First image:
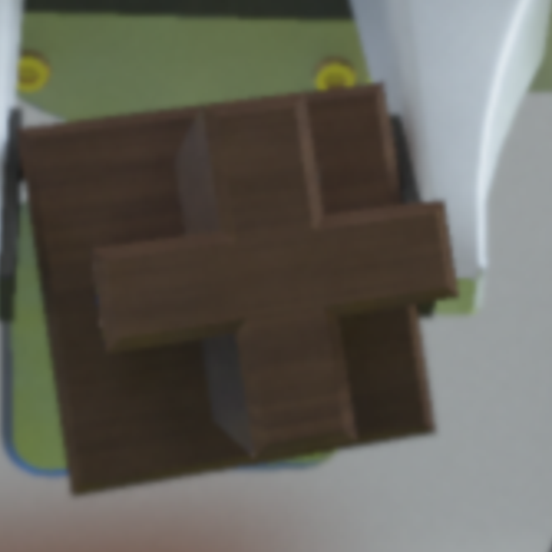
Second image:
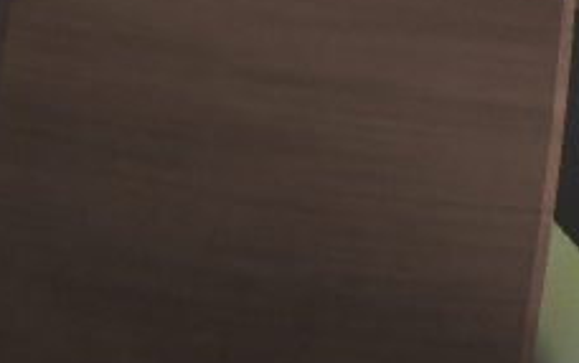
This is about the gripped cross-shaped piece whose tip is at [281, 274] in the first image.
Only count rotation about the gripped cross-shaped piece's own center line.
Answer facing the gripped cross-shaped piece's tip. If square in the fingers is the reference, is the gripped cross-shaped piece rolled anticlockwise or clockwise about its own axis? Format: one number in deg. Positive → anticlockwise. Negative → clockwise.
8
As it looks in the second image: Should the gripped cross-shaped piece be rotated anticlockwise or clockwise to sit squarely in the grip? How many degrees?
8° anticlockwise
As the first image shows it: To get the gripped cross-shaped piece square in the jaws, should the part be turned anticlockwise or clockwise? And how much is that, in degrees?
8° clockwise
